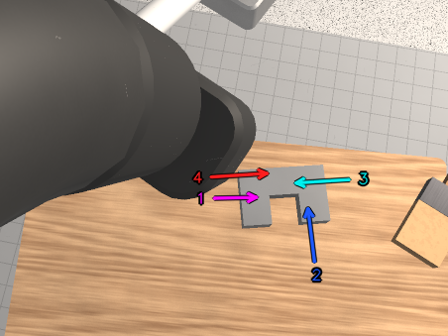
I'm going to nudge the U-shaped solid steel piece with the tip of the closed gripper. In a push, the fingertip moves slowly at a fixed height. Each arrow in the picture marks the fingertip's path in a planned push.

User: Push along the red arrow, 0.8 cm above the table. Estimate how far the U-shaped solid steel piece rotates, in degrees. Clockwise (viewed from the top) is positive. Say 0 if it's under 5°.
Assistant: 23
